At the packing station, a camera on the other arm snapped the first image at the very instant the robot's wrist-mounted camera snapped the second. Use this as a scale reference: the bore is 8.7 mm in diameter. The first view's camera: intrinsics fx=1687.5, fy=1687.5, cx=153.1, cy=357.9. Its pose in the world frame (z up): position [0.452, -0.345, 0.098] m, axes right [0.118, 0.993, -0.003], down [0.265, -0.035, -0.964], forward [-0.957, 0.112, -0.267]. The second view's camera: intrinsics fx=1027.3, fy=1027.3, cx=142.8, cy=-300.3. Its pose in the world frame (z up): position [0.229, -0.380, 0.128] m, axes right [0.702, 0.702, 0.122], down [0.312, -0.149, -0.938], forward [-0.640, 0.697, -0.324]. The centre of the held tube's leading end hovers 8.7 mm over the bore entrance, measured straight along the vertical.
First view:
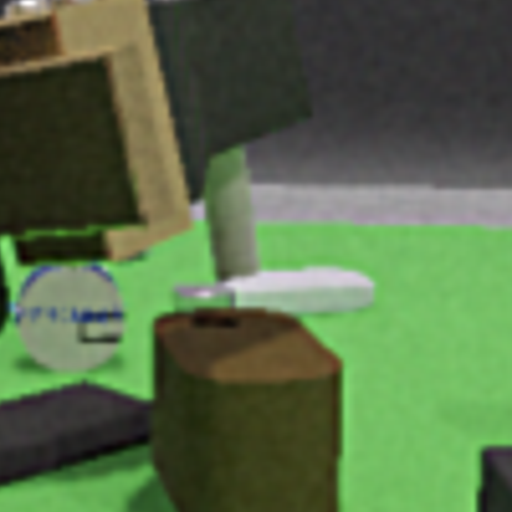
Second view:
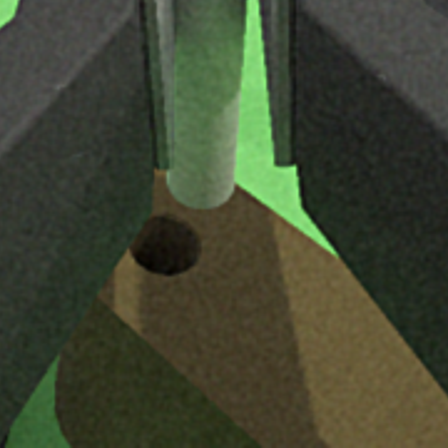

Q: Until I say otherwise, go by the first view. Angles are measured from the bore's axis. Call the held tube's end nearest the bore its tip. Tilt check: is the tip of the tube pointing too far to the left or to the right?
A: right

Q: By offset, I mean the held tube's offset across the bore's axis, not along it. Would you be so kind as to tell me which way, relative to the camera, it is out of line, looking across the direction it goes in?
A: Toward the camera

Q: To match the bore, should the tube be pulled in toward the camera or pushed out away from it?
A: Pushed out

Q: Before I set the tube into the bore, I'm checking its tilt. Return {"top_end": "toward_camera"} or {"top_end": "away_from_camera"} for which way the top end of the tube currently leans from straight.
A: {"top_end": "toward_camera"}

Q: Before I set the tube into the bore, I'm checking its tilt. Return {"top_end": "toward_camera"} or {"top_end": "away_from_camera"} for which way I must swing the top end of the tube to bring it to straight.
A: {"top_end": "away_from_camera"}

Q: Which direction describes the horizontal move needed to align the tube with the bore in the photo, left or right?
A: Left

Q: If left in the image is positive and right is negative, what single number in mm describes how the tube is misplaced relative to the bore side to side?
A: -4 mm
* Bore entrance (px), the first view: (215, 321)
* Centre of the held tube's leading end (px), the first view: (237, 273)
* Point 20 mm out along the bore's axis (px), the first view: (216, 207)
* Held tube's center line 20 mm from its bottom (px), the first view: (220, 159)
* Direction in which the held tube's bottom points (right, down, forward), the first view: [0.16, 0.95, 0.28]
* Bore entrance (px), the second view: (163, 243)
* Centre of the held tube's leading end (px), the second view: (200, 179)
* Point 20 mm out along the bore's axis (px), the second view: (185, 110)
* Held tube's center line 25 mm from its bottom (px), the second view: (209, 20)
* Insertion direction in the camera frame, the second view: [-0.12, 0.94, 0.32]
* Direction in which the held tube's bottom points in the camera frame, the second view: [-0.01, 0.90, 0.43]
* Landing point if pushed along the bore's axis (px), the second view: (190, 234)
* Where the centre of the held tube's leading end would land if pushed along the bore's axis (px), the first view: (237, 322)

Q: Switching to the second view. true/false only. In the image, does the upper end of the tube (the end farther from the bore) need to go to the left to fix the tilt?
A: false

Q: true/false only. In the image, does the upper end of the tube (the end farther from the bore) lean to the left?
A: true
